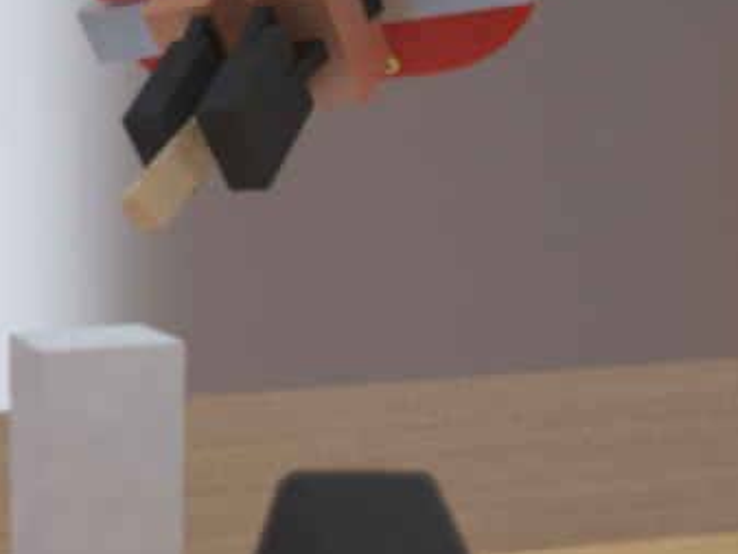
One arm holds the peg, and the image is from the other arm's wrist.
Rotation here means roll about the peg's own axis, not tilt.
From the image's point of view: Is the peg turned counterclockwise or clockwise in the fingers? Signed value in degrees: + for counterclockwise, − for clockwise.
23
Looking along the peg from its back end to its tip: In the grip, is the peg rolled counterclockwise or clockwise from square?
Clockwise
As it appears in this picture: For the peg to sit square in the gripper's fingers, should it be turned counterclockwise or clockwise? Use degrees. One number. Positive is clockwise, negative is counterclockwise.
23
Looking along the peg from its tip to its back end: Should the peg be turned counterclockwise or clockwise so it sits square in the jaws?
Clockwise
